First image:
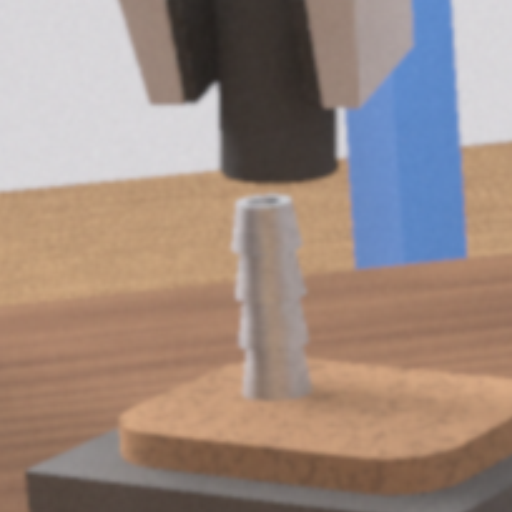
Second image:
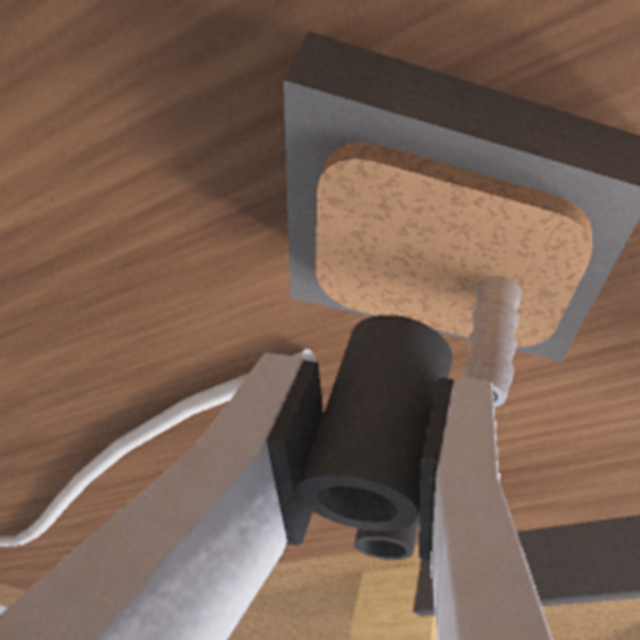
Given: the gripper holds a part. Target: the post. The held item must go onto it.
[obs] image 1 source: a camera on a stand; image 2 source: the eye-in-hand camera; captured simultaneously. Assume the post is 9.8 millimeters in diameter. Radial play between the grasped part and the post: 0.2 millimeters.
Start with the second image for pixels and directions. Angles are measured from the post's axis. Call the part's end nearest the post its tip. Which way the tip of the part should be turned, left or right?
It should be turned to the left.
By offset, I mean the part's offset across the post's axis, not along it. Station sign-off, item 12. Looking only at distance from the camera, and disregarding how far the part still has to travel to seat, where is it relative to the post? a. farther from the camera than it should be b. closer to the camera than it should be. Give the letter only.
b
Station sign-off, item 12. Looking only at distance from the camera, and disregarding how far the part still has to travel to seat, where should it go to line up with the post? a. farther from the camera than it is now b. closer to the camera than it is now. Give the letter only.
a
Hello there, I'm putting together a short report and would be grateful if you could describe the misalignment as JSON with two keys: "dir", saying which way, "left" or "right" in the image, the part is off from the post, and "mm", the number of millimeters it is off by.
{"dir": "left", "mm": 15.0}
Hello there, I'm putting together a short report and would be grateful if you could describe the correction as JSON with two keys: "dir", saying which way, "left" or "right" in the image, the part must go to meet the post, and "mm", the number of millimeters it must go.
{"dir": "right", "mm": 15.0}
